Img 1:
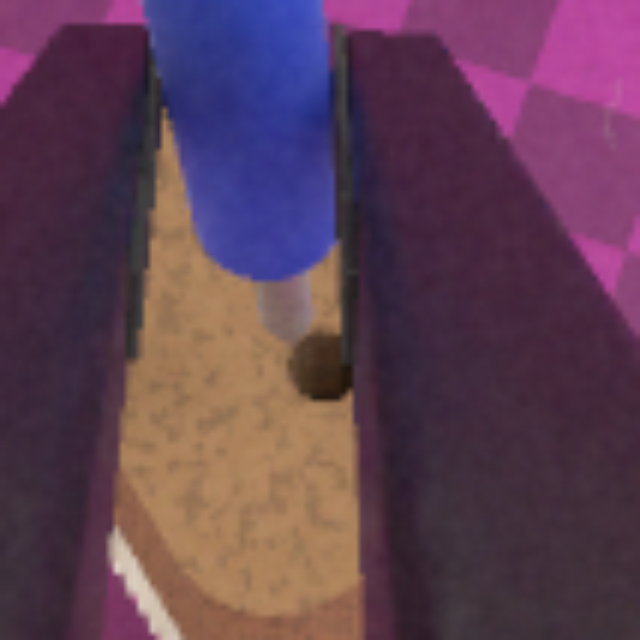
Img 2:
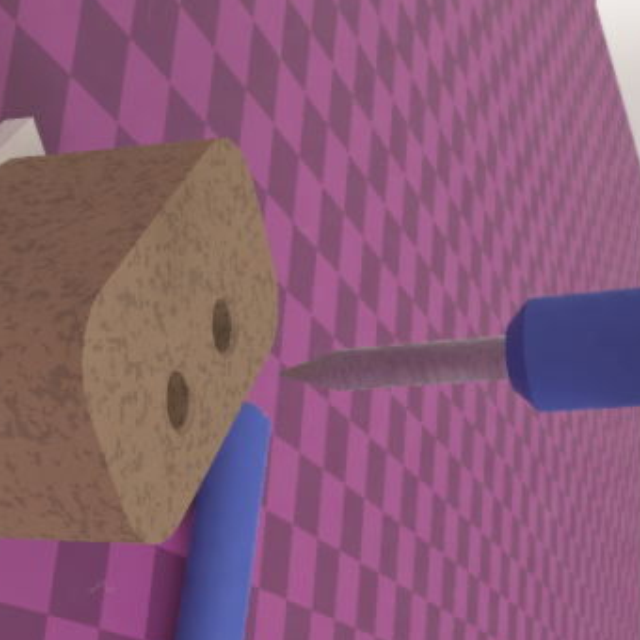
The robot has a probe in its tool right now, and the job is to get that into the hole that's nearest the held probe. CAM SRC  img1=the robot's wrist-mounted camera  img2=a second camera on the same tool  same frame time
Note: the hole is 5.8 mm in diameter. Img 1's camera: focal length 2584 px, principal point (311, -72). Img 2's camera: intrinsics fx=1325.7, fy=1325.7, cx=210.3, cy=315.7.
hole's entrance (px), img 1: (324, 363)
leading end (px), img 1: (291, 343)
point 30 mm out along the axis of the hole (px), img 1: (326, 203)
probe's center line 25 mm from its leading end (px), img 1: (267, 202)
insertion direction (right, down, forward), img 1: [0.00, 0.51, 0.86]
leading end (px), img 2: (280, 374)
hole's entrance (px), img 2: (182, 399)
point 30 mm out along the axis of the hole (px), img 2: (482, 397)
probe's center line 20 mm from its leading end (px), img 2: (492, 358)
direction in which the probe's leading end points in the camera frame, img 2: [-0.91, 0.09, 0.41]
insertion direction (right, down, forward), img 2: [-0.91, 0.03, 0.41]
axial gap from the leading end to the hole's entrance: 12 mm
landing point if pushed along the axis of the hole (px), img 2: (168, 376)
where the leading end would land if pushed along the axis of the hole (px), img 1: (292, 399)

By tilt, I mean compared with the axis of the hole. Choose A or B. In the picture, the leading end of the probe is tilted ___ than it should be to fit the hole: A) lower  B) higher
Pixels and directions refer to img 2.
A

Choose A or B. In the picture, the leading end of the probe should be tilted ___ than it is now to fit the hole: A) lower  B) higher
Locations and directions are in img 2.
B

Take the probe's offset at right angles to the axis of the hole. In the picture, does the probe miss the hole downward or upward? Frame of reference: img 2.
It misses upward in the picture.

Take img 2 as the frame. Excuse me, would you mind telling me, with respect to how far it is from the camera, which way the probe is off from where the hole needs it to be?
Too near the camera

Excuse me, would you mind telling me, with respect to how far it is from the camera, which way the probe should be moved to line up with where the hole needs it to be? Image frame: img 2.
Farther from the camera
